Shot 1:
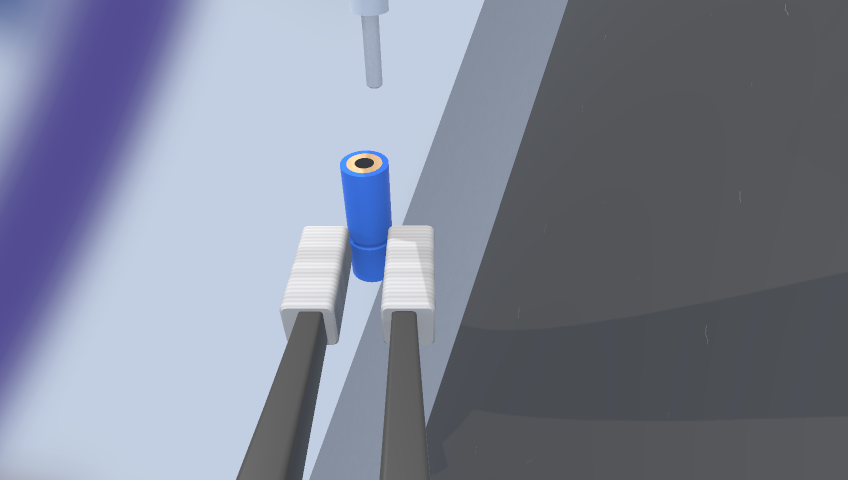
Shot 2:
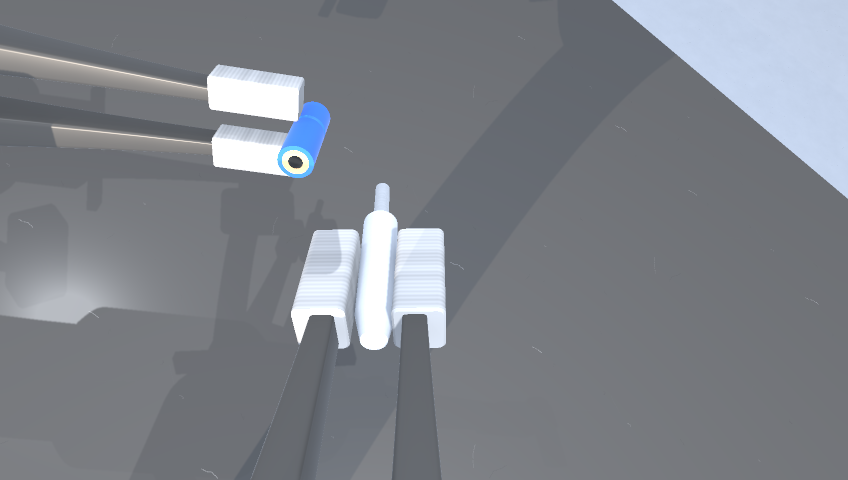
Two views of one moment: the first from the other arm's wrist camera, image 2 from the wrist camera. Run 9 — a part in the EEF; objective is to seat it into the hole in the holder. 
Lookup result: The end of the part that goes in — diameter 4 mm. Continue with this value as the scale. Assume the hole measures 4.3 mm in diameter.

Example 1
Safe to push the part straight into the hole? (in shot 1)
Not yet. Tilt the part's rear end 3° nearer to the camera, pivoting on its tip. Move the part 3.7 mm to the left and 25.8 mm nearer to the camera. Then guide it straight in.
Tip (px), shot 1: x=374, y=86
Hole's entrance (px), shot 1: x=364, y=163
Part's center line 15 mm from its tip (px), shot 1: x=370, y=23
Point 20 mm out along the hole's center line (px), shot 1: x=356, y=75
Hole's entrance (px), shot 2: x=295, y=162
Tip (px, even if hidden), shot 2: x=382, y=187
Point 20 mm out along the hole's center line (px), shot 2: x=280, y=199
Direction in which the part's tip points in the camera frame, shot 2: [-0.03, -0.61, 0.79]
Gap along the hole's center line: 5.7 mm
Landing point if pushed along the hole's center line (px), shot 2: x=384, y=177
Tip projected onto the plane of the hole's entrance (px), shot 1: x=376, y=107
